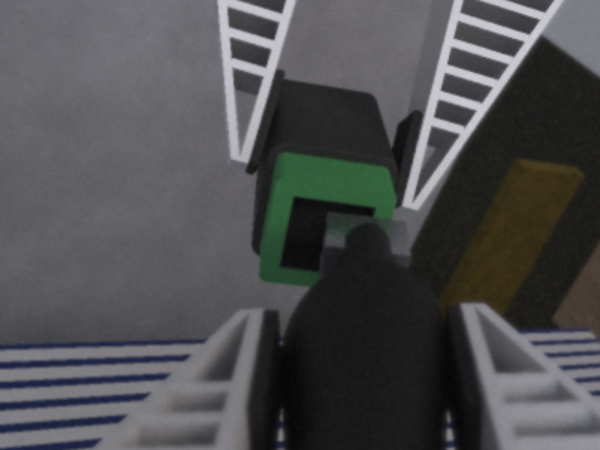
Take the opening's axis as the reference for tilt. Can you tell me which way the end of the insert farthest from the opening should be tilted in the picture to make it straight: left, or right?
Right
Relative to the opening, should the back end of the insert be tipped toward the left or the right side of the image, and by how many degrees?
Toward the right side, 4 degrees
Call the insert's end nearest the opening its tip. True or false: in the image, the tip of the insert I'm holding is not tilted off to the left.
True
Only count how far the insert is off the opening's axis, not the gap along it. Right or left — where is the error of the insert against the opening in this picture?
Right
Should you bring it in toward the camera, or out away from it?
In toward the camera
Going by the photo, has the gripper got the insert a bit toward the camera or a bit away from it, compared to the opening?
A bit away from the camera, 1.4 mm.
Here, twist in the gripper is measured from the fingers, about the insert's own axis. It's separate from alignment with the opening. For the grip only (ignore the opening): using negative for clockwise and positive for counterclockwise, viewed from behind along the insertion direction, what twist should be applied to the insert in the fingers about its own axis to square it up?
10°
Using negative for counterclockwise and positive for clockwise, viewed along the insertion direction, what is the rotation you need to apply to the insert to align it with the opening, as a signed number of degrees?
+3°
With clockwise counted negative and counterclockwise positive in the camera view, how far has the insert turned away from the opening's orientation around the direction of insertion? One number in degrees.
+3°
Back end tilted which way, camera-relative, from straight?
Toward the camera.
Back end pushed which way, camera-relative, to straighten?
Away from the camera.
